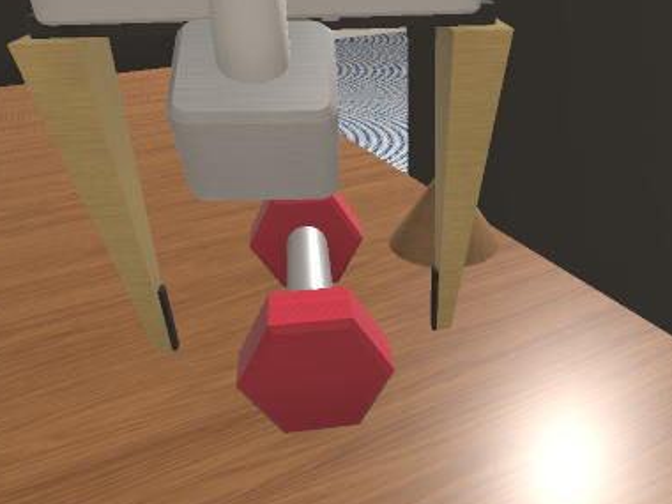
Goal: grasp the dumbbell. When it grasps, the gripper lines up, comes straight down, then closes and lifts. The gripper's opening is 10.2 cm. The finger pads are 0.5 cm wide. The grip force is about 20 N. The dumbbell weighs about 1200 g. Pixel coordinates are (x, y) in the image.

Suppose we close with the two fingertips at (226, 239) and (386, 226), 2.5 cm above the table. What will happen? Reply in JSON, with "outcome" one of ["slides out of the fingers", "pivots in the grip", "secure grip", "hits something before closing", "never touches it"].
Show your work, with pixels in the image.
Way in: clear.
The fingers overlap it by 3.4 cm from their tips.
Width at the pads: 6.8 cm
Once gripped, the pads press on it head-on.
Weight: about 1200 g
Center of mass: (310, 286), 7.5 cm horizontally from the middle of where it's gripped
That's more twist than the pads can resist.
Answer: {"outcome": "pivots in the grip"}
